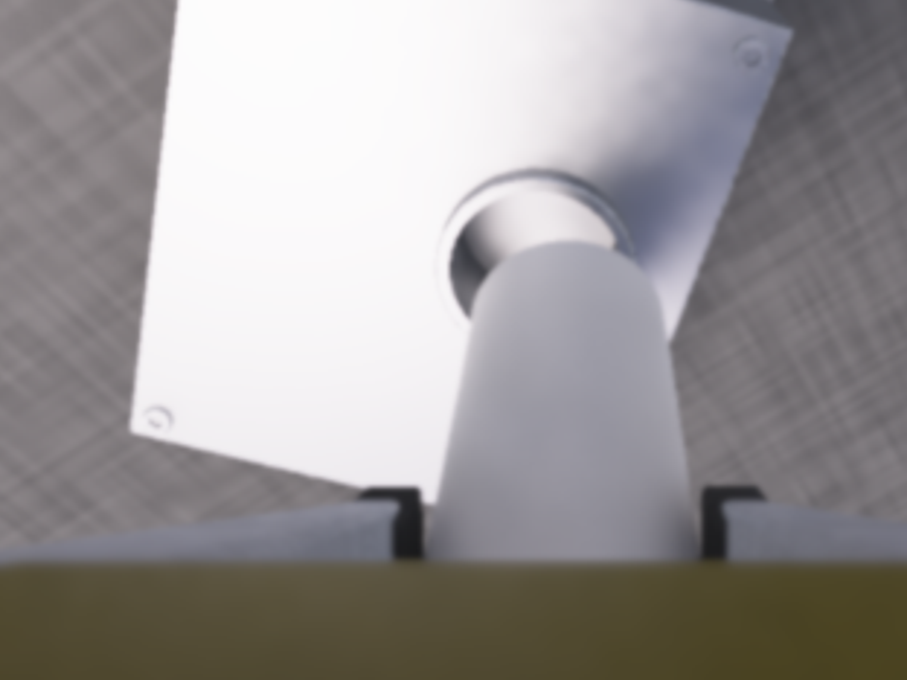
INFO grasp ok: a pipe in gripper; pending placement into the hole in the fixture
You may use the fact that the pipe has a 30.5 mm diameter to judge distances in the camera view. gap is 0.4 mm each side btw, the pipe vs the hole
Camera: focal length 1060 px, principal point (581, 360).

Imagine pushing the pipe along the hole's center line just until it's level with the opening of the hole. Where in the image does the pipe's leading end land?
(569, 262)
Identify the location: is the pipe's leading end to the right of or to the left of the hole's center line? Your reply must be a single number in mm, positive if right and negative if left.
+6.0
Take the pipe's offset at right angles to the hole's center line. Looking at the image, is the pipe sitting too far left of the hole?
No
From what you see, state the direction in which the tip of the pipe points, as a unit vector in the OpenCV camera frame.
[0.00, -0.49, 0.87]
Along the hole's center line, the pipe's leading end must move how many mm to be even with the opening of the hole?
25.2 mm
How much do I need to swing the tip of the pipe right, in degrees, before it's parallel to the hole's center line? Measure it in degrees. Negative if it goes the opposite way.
0
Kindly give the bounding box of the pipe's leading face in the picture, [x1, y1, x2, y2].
[471, 240, 664, 410]
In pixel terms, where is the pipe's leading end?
(568, 329)
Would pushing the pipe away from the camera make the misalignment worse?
No
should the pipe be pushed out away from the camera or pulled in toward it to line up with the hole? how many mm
pushed out away from the camera, 2.7 mm
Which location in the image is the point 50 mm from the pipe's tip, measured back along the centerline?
(563, 531)
